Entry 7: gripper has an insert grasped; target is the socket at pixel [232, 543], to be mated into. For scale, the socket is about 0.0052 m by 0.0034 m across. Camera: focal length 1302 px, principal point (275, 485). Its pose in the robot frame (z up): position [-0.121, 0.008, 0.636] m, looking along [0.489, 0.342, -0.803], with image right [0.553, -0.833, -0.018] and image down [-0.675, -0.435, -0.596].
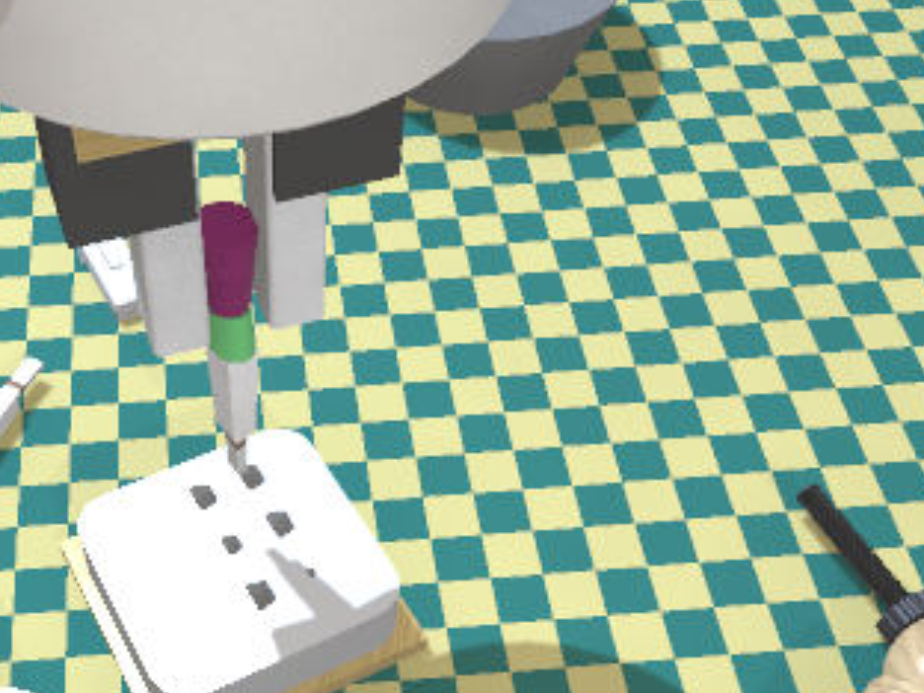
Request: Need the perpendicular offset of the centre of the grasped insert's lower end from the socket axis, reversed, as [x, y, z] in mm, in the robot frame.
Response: [-5.2, -0.9, 0.0]
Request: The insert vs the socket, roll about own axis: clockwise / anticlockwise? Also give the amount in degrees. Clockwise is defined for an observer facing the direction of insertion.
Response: Unclear from this view: somewhere between 15 degrees clockwise and 24 degrees anticlockwise. A closer look or another angle would help.
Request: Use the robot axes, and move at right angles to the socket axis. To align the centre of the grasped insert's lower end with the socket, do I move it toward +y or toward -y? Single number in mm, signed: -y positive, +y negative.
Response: 0.9
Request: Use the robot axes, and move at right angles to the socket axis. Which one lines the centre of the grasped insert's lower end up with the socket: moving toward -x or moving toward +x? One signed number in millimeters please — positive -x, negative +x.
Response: 5.2
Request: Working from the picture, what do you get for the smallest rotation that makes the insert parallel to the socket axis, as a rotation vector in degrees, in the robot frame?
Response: [0, 0, 0]
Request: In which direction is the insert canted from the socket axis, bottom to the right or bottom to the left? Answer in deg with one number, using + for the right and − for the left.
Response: 0
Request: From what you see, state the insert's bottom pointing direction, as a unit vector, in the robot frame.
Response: [0.00, 0.01, -1.00]
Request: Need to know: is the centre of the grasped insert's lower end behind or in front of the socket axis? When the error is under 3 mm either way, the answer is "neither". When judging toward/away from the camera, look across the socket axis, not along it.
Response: Behind
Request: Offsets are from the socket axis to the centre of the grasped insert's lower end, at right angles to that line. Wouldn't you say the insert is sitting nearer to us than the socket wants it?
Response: No
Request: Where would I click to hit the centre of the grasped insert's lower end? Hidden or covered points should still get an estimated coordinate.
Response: (238, 465)
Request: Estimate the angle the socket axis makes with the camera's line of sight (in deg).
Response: 34
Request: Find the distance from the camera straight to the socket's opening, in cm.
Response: 28.0 cm
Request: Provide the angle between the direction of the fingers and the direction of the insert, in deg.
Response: 1
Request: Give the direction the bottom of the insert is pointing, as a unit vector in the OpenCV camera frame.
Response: [0.01, 0.59, 0.81]
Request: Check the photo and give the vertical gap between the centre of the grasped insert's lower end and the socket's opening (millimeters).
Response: 21.2
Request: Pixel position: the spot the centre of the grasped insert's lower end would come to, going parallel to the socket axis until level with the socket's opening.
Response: (242, 524)
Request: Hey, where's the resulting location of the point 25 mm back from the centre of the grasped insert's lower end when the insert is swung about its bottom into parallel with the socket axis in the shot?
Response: (232, 384)
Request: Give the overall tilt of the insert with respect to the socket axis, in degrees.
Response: 1
